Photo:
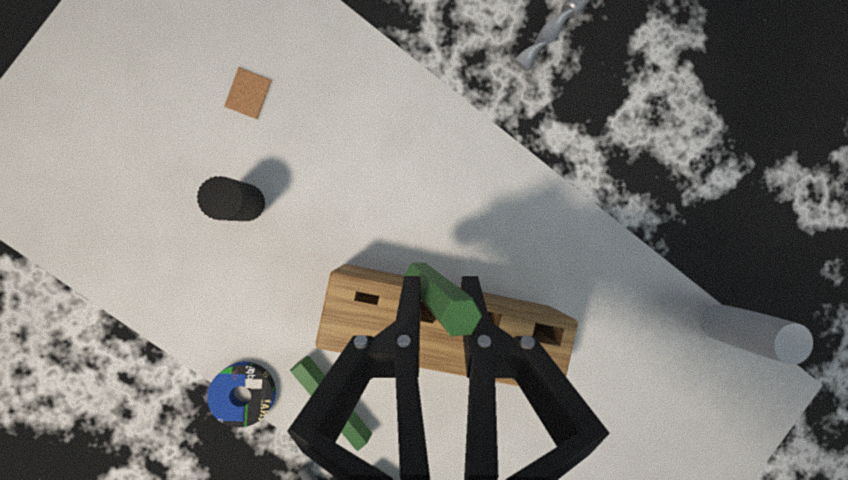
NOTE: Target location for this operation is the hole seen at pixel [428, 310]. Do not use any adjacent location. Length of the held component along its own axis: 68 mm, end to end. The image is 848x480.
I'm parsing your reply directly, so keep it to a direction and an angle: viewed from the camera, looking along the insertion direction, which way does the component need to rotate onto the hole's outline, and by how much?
clockwise 13°
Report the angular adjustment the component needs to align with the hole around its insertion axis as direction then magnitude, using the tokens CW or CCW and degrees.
CW 13
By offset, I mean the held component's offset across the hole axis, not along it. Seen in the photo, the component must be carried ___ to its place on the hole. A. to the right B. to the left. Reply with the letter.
A
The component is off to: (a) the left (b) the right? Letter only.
a
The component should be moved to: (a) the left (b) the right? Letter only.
b
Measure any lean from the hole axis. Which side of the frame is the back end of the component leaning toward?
Right
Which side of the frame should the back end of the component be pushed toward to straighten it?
Left
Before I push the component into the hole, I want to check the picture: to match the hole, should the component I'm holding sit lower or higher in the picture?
lower
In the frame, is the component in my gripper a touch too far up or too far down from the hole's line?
up
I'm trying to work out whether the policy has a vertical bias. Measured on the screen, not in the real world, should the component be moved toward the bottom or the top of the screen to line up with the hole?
Bottom
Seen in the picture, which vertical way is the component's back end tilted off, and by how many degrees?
Down, 5°
